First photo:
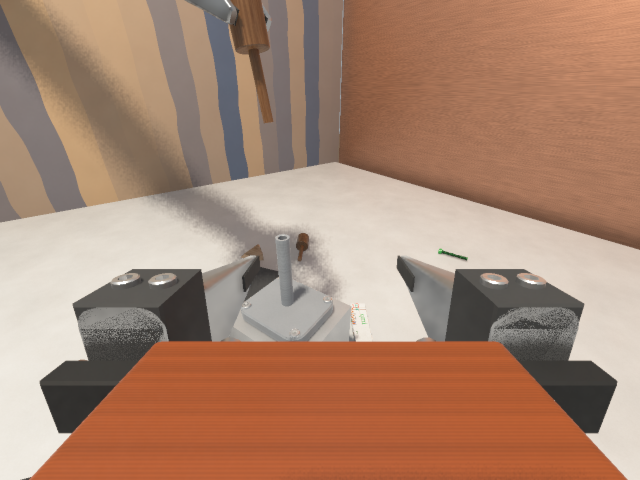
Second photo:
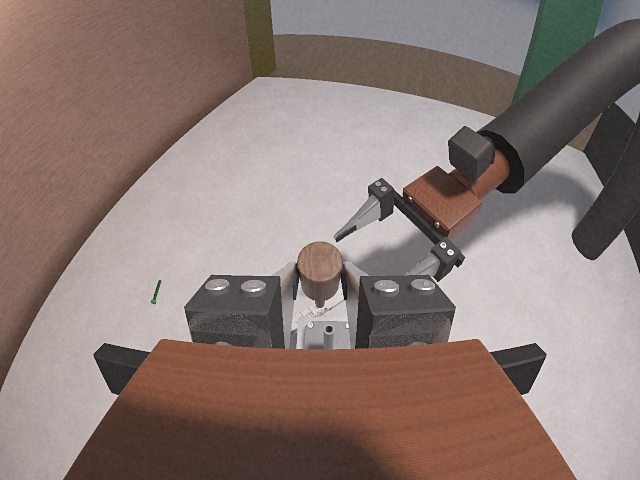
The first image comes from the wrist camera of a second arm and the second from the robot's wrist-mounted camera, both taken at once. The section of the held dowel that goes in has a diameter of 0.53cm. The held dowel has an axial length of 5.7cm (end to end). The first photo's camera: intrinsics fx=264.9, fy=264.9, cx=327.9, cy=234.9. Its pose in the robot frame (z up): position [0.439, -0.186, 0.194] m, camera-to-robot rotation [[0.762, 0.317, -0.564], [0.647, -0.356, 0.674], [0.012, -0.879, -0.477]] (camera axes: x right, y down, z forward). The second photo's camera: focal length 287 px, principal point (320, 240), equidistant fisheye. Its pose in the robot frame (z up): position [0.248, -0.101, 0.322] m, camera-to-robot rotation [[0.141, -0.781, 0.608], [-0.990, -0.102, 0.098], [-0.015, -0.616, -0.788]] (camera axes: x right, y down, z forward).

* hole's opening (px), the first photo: (282, 237)
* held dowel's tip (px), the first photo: (268, 122)
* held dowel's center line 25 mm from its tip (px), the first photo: (257, 68)
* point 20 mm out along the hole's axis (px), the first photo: (279, 207)
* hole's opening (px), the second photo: (329, 329)
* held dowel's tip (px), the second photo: (320, 303)
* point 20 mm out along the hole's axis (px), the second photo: (329, 319)
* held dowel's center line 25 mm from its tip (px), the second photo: (320, 289)
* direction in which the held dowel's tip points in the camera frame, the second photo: [0.00, 0.47, 0.88]
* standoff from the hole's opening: 64.9 mm
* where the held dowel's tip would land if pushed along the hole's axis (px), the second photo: (321, 340)
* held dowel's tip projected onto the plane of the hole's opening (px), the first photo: (278, 230)
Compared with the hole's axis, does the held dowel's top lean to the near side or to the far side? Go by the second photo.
near side
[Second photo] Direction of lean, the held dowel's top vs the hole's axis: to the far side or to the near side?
near side
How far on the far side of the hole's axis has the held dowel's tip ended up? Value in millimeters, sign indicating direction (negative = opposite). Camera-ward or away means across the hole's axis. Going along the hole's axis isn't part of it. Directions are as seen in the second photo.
-8.9
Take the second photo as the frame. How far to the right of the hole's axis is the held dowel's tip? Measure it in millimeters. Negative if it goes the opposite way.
-5.8
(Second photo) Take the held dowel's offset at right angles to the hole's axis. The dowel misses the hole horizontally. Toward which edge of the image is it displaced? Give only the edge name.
left
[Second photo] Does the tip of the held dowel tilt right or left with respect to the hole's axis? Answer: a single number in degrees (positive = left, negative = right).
1
